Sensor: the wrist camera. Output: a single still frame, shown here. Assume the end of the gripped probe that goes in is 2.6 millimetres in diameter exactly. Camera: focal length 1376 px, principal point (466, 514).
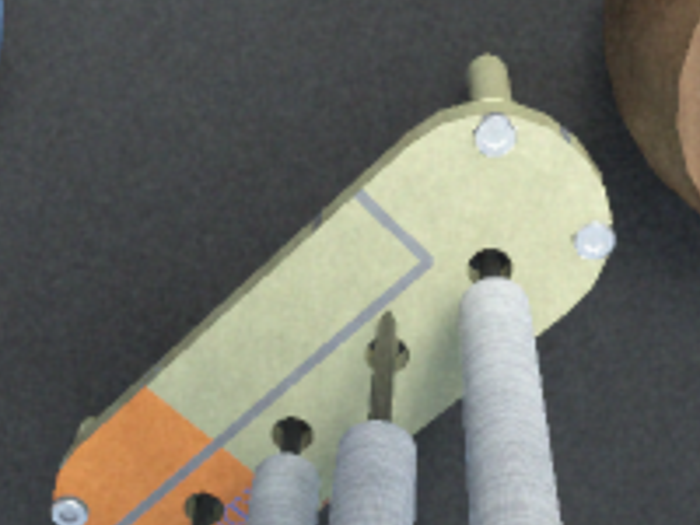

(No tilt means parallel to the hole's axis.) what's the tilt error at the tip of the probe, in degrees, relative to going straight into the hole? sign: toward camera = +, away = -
+2°
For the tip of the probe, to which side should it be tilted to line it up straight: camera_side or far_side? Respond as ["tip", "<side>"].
["tip", "far_side"]
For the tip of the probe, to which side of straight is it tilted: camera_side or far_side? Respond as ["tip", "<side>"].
["tip", "camera_side"]
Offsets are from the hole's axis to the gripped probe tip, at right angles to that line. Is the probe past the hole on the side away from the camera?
No
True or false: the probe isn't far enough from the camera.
True
